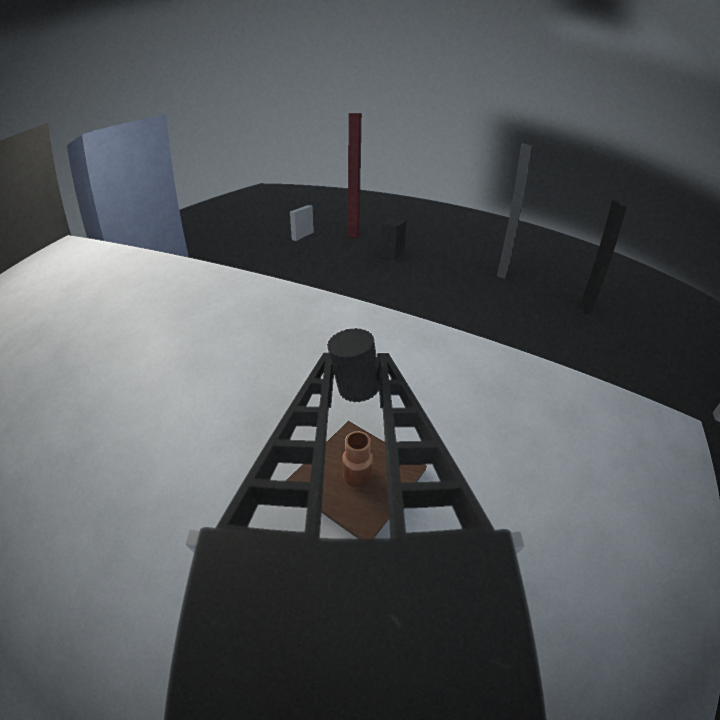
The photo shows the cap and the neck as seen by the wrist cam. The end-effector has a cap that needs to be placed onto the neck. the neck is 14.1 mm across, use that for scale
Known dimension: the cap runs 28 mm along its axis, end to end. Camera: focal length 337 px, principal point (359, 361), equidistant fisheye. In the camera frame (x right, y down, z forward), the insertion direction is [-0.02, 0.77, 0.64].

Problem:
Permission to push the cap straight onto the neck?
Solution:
No. Tilt the cap's top 9° right, pivoting on its bottom. Move the cap 8.0 mm toward the camera. Then guide it straight on.
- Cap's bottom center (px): (359, 386)
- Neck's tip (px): (357, 440)
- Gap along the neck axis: 33.4 mm
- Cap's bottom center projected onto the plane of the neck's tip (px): (358, 429)
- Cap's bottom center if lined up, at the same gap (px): (358, 398)
